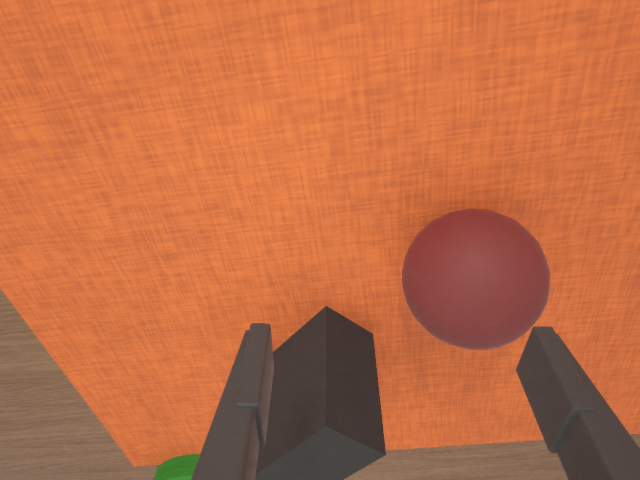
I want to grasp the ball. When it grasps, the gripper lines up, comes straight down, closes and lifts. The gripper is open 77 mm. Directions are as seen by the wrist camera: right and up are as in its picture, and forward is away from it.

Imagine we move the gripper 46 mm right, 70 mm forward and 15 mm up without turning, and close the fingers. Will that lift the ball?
Yes
